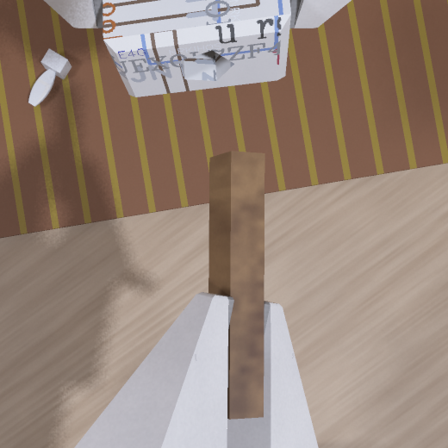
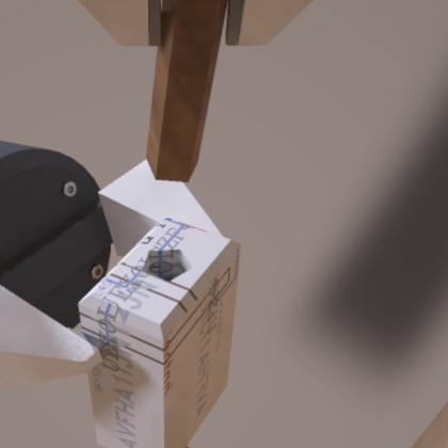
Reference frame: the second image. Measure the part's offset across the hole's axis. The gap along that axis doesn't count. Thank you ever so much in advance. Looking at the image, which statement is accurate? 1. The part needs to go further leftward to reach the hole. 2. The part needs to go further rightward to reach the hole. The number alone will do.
1
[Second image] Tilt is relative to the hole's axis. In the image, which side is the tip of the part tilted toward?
Left
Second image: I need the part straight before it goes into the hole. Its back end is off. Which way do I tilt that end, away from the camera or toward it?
Away from the camera.
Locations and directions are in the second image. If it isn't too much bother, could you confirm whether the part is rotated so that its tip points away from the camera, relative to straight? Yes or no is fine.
Yes
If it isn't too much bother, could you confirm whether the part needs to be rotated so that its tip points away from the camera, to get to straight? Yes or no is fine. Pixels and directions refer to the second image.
No
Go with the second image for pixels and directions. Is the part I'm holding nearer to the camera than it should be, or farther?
It's farther than it should be.
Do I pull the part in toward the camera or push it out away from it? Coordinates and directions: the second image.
Pull it in toward the camera, 7 mm.
